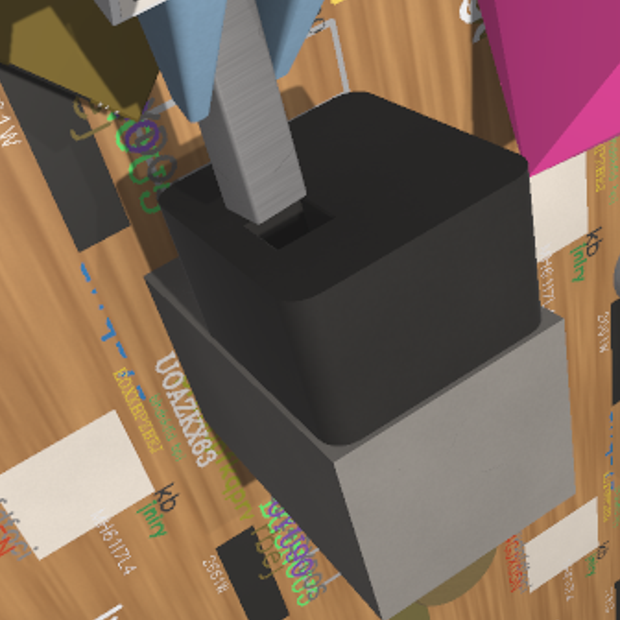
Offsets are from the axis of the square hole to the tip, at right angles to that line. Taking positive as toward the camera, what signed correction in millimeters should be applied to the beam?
-2 mm
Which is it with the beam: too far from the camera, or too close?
Too close to the camera, 2 mm.
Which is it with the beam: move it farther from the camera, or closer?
Move it farther from the camera, 2 mm.
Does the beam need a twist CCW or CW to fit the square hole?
It needs a 5° twist CW.
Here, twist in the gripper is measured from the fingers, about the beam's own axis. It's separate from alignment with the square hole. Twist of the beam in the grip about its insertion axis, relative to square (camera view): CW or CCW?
CCW
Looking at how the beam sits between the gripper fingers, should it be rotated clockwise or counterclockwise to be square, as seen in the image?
Clockwise
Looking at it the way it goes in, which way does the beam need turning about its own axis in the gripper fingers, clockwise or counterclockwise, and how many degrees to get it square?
5° clockwise
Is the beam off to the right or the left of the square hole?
It's off to the left.
